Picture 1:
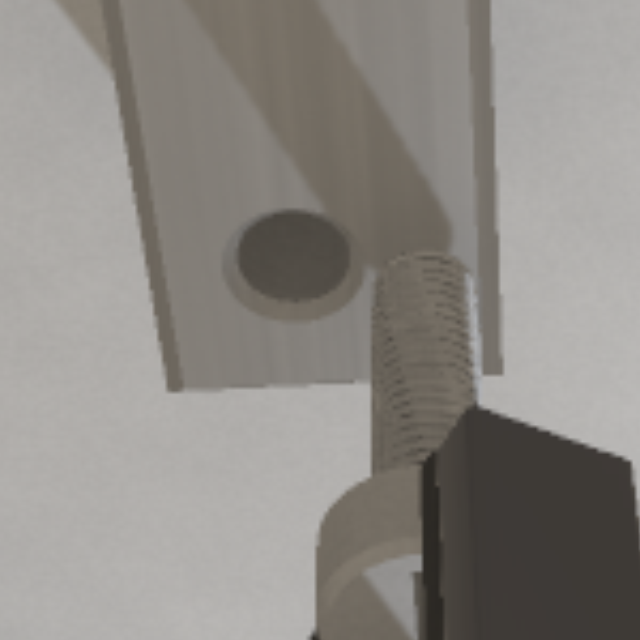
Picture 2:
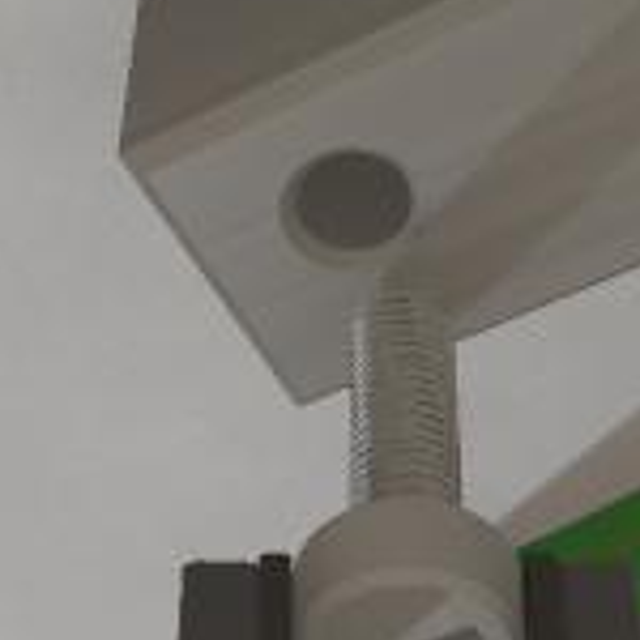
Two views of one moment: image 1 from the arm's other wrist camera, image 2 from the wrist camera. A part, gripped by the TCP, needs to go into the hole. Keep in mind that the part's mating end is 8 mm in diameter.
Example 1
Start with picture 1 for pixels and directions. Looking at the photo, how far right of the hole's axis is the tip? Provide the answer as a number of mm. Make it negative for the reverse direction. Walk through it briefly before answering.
Tip at (424, 288), hole at (293, 266)
Gap along the axis ≈ 2.1 mm
Pushed straight in, it lands at (423, 271)
Its miss has a component of 130.6 px right
Scale that way ≈ 13.25 px/mm
Offset = 130.6 / 13.25 = 9.9 mm
So: 9.9
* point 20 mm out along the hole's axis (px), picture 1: (286, 447)
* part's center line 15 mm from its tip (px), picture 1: (427, 424)
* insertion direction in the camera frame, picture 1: [0.01, -0.72, 0.69]
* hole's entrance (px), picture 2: (353, 211)
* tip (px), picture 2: (402, 329)
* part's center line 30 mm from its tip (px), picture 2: (406, 612)
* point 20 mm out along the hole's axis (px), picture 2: (352, 386)
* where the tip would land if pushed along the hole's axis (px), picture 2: (402, 311)
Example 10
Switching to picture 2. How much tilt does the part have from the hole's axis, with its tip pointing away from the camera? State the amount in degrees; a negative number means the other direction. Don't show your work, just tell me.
0
